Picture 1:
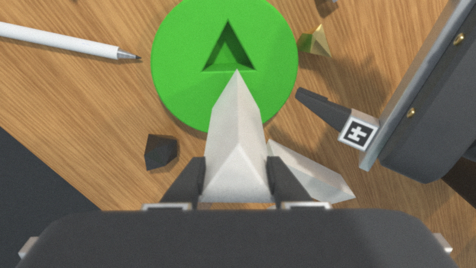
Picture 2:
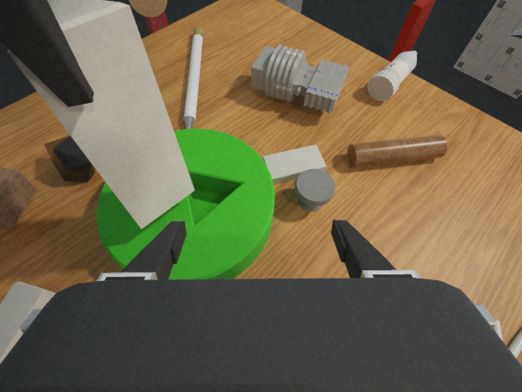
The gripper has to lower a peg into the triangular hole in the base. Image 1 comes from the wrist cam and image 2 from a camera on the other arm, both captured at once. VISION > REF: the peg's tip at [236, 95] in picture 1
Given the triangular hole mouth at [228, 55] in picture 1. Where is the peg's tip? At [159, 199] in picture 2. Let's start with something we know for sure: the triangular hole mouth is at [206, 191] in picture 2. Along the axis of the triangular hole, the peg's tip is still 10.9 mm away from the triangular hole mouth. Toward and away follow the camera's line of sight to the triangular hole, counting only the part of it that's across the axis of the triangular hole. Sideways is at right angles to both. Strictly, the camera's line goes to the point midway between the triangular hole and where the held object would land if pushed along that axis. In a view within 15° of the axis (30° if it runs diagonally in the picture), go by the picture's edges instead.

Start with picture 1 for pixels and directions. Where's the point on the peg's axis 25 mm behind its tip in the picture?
[236, 110]
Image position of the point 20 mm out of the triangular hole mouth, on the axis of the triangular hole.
[230, 63]
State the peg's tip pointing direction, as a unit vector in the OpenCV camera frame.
[-0.01, -0.50, 0.86]
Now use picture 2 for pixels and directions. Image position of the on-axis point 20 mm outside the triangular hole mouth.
[201, 173]
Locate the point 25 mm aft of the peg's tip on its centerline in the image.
[144, 171]
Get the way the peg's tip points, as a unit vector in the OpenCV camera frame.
[0.02, 0.56, 0.83]
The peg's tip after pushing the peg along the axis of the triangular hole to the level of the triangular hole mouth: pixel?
[164, 208]
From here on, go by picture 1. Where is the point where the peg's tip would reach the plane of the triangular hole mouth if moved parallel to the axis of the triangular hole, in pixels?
[234, 90]
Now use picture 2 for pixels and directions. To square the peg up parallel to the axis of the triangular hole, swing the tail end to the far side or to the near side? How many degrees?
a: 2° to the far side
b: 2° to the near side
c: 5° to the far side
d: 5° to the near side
d
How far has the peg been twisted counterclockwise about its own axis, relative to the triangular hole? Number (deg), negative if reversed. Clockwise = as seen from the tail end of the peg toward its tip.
-2
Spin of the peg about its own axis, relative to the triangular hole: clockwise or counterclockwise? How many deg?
clockwise, 2°
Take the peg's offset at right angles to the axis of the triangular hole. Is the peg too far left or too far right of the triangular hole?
left
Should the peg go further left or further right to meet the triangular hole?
right
